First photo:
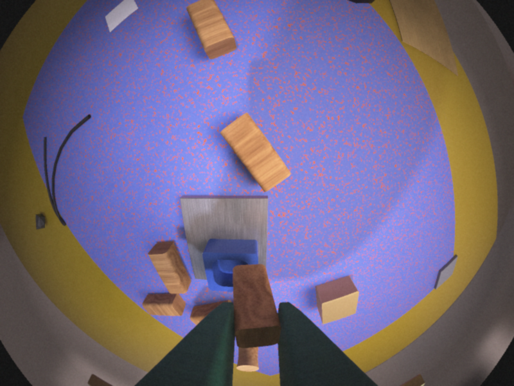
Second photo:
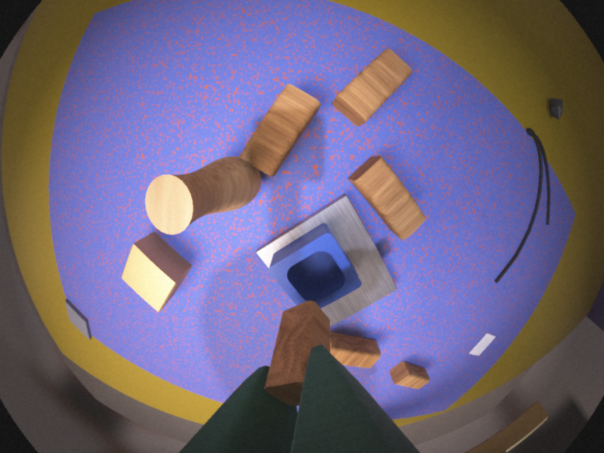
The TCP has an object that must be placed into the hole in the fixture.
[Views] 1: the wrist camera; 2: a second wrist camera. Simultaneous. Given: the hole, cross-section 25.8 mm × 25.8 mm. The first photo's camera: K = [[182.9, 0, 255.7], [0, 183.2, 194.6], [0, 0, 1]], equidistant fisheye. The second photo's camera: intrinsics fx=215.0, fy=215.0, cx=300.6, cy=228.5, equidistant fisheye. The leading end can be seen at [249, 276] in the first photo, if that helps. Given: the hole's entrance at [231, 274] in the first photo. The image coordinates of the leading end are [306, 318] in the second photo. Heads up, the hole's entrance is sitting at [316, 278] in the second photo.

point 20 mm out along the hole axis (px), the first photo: [227, 295]
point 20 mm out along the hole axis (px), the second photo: [319, 301]
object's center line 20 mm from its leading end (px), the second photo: [302, 349]
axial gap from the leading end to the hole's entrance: 13.0 mm
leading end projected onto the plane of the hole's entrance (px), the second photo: [305, 302]
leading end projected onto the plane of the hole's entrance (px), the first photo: [250, 263]
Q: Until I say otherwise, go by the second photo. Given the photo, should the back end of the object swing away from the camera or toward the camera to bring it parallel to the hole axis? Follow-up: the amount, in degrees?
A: 4° toward
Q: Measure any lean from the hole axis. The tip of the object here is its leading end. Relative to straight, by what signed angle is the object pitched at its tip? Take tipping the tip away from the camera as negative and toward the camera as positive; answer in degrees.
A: +4°
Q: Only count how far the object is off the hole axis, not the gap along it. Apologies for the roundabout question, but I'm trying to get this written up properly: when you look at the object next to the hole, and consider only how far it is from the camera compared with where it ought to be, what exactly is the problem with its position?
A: It's too far from the camera
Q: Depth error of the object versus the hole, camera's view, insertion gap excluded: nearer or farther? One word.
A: farther
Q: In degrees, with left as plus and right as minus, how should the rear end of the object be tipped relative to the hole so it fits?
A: -6°
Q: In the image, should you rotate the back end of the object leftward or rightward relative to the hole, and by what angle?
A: Rightward, 6°
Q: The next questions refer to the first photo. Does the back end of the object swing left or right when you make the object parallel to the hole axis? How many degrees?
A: 6° left
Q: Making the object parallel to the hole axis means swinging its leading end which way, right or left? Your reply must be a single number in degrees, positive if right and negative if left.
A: 6
